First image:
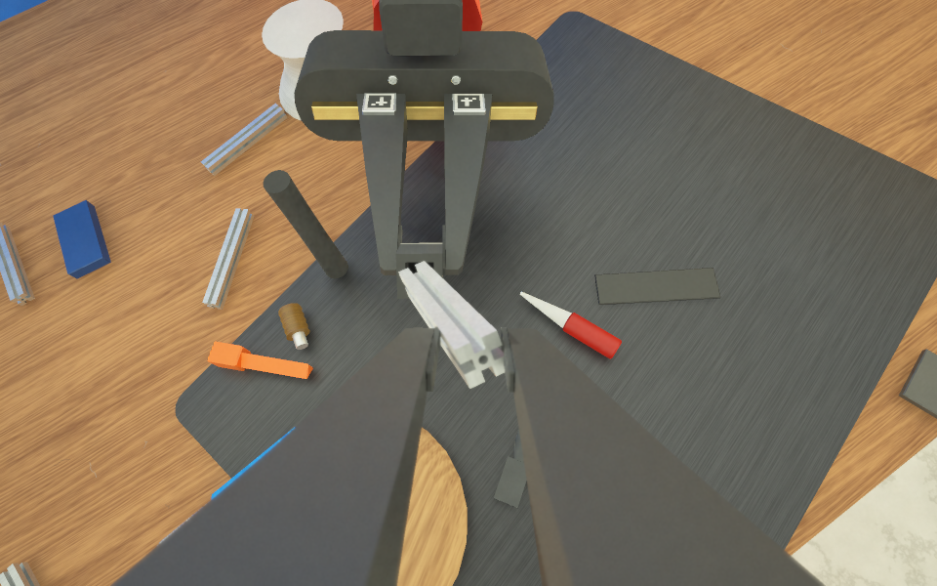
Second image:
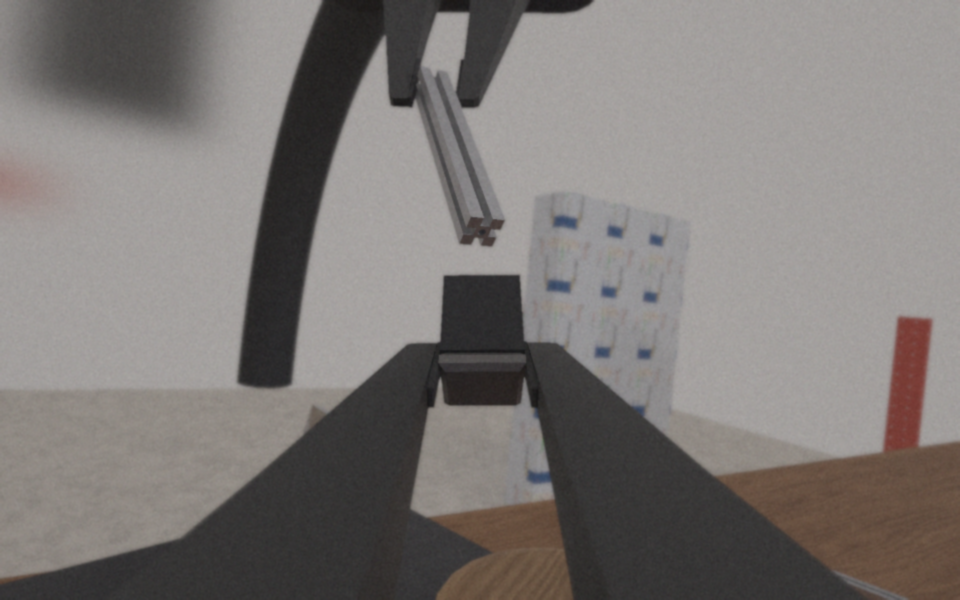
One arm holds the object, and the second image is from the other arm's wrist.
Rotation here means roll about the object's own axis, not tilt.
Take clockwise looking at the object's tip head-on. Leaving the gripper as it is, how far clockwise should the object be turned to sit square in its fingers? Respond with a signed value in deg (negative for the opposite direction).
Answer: -20

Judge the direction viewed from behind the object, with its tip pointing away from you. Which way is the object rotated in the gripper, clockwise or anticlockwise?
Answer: anticlockwise

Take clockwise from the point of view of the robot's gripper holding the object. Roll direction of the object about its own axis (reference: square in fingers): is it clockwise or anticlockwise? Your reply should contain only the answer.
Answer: anticlockwise
